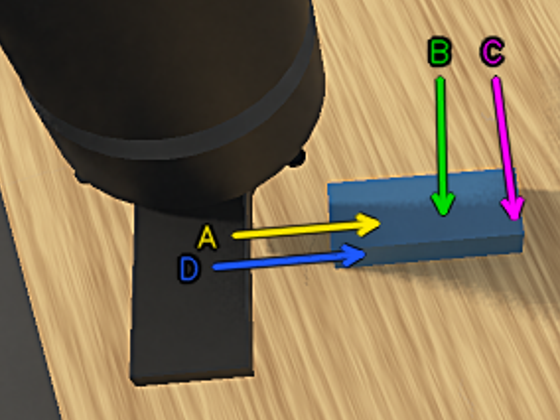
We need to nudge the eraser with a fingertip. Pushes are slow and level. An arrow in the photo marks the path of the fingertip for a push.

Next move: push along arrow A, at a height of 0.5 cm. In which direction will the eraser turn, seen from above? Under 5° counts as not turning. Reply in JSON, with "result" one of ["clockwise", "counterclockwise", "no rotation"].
{"result": "no rotation"}
